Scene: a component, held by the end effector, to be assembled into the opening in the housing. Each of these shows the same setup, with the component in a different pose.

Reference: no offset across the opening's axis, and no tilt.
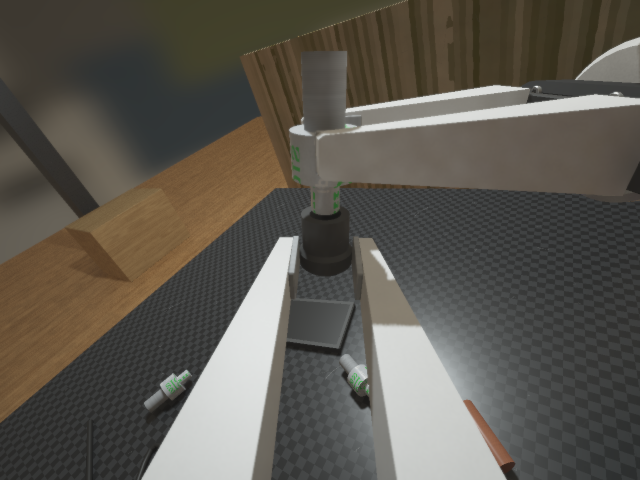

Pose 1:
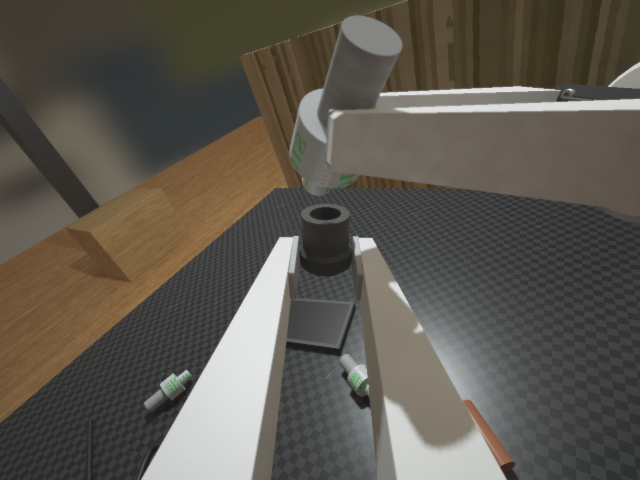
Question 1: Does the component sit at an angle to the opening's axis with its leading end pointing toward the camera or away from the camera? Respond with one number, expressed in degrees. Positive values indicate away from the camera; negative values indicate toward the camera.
32

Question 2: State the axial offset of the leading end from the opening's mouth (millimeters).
13

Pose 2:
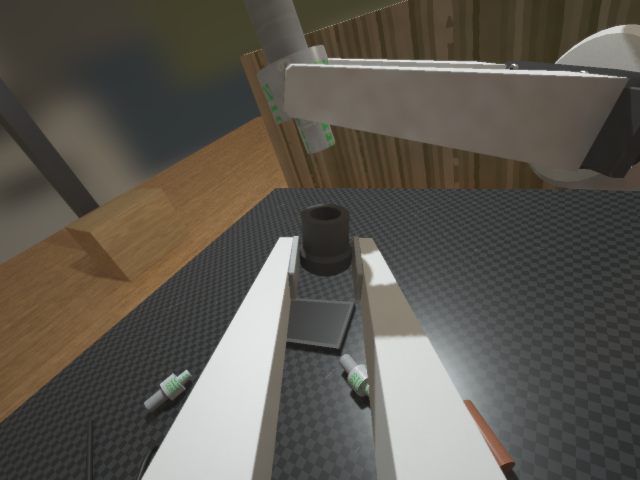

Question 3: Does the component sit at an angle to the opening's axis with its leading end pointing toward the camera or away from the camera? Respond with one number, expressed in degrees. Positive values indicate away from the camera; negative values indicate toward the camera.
-6

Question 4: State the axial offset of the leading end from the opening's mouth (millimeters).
24

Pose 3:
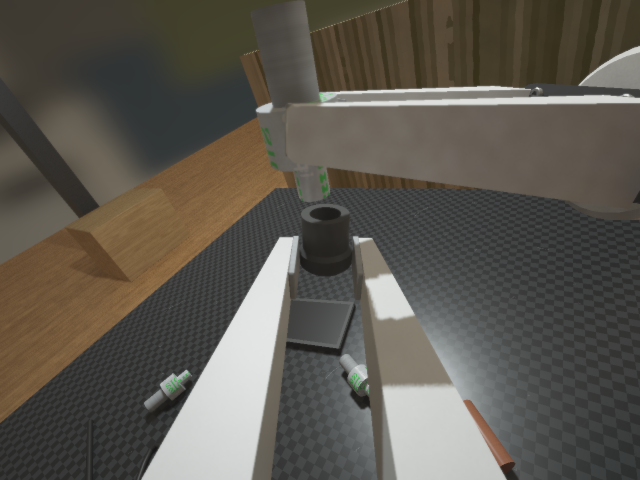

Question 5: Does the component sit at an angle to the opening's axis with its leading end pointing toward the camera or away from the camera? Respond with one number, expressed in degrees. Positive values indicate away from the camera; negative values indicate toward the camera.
3

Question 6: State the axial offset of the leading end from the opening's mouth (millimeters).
12

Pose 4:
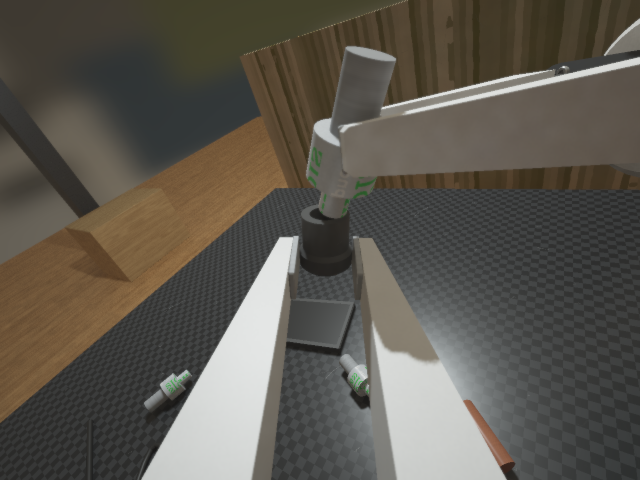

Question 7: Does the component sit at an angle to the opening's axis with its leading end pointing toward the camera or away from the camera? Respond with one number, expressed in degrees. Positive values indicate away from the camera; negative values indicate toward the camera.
11

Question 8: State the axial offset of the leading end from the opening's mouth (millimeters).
3

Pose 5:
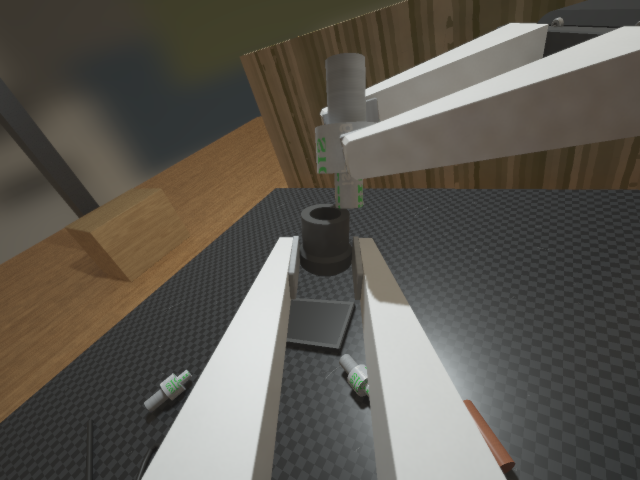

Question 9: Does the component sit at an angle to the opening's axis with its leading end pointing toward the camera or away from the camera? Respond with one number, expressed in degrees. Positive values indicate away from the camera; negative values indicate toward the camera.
-17

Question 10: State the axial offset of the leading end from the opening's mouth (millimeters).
2

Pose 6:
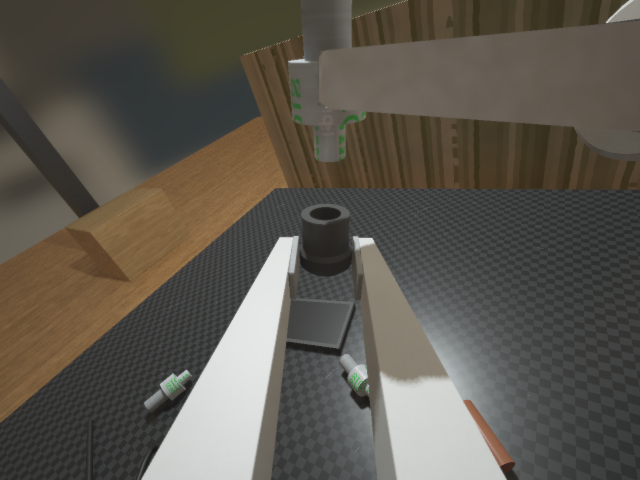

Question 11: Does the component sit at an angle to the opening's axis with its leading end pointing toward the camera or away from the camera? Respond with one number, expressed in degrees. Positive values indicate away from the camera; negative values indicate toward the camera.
3

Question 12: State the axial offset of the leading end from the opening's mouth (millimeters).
22

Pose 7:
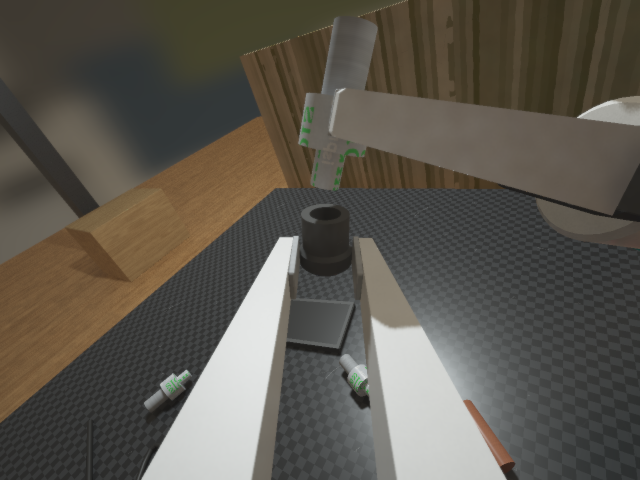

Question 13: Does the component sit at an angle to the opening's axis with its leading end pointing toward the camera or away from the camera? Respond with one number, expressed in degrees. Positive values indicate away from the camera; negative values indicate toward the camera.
-10

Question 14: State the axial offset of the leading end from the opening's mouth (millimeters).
11
